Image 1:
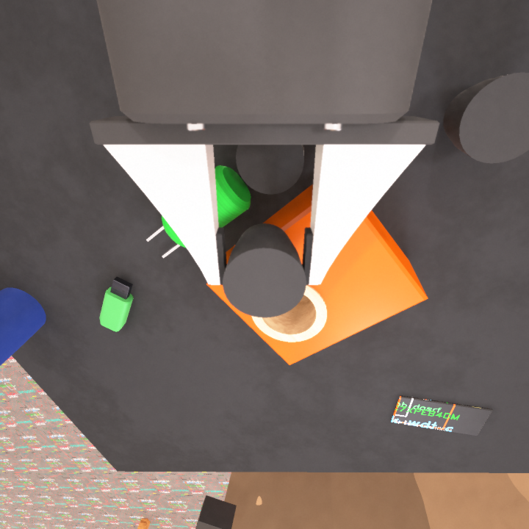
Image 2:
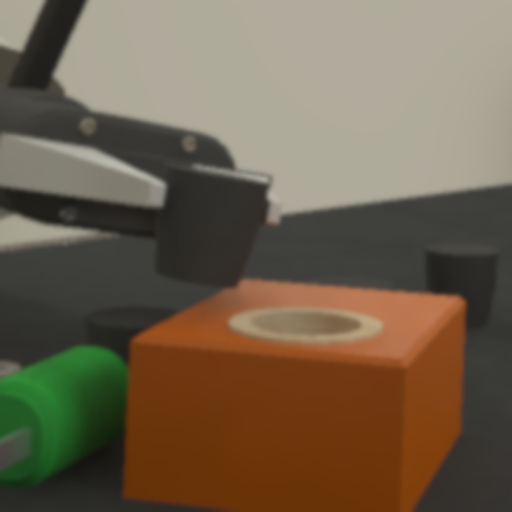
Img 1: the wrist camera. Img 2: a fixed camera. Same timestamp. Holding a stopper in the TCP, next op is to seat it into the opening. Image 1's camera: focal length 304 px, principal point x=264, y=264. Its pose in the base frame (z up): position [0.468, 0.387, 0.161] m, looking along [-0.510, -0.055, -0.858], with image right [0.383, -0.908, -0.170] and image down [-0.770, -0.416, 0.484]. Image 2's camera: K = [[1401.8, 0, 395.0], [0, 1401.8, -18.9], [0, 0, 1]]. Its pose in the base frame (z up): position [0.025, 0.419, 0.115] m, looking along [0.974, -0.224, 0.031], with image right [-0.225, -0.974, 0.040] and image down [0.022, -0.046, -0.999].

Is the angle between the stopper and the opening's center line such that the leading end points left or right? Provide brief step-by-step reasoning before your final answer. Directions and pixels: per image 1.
Leading end at x=264, y=247
20 mm back along its center line: x=264, y=272
If it were straight, that would be at x=255, y=271
The difference has a component of 9.0 px right
At about 2.67 px/mm, that's 9.0 / 2.67 = 3.4 mm
Its rear end leans asin(3.4 / 20) = 10° that way, so its leading end points left
So: Left
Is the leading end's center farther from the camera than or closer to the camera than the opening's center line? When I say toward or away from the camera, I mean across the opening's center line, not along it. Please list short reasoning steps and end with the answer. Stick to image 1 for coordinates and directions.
Image 1: leading end at x=264, y=247, opening at x=287, y=313
Image 2: leading end at x=196, y=279, opening at x=306, y=323
Let g be the gap along the axis, d the offset away from image 1's camera, and s the offset to the right in image 1
s ≈ -17.8 mm
In image 1 it looks -25.6 mm out along the axis: 0.62 g + 0.78 d + 0.07 s = -25.6
In image 2 it looks 10.6 mm out along the axis: 0.98 g - 0.19 d + 0.08 s = 10.6
Solving: g = 5.4 mm, d = -35.5 mm
So: Closer
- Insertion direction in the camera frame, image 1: [0.17, -0.48, 0.86]
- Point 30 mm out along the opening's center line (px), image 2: x=311, y=203
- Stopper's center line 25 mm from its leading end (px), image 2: x=215, y=187
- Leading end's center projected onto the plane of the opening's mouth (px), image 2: x=195, y=299
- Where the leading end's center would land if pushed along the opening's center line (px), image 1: x=266, y=242
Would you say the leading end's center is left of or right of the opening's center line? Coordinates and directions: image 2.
Left
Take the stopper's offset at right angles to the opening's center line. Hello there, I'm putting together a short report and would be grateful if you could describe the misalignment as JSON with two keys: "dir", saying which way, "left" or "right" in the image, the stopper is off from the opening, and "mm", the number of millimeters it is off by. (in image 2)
{"dir": "left", "mm": 28.8}
